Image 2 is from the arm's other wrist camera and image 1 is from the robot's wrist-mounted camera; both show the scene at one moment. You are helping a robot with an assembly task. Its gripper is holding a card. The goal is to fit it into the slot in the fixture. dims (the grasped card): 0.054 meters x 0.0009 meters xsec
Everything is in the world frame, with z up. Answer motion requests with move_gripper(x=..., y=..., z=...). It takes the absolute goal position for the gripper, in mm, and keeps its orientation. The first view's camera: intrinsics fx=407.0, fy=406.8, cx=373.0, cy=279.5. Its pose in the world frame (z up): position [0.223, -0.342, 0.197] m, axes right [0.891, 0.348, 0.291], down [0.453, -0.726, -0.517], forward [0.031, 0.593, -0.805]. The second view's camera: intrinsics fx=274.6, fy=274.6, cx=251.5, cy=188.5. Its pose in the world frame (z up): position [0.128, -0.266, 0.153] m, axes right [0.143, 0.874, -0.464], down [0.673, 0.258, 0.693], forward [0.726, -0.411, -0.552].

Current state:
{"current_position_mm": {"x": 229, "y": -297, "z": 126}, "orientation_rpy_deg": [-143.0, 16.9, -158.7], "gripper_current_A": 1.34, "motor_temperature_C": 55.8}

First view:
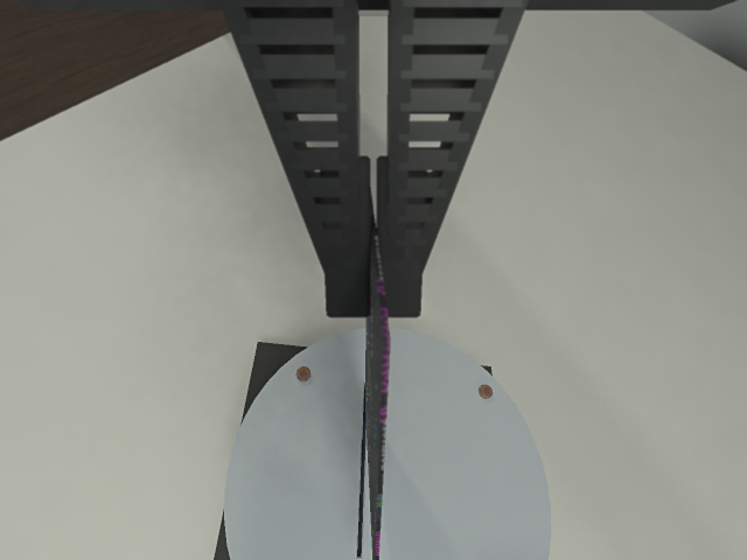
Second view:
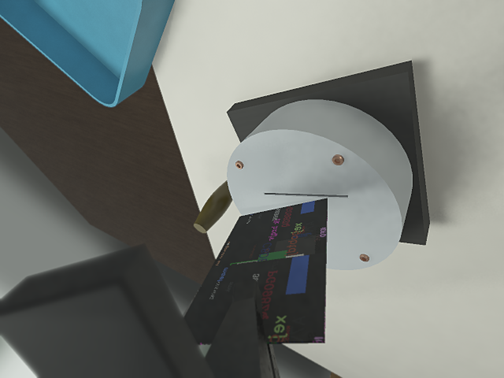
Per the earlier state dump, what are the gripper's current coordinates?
{"x": 229, "y": -297, "z": 126}
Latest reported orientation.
[-143.0, 16.9, -158.7]
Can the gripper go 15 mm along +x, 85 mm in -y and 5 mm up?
move_gripper(x=244, y=-382, z=131)
